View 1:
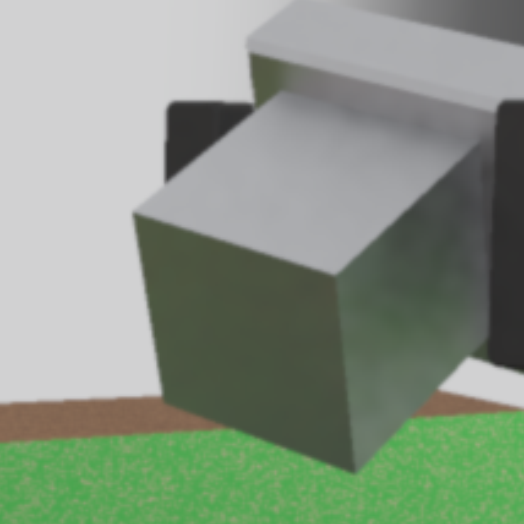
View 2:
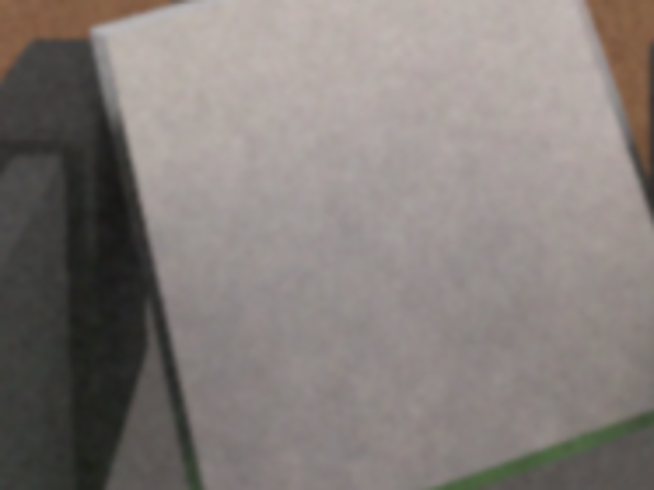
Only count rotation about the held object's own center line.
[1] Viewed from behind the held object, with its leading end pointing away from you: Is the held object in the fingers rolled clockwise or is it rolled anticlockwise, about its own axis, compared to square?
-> anticlockwise
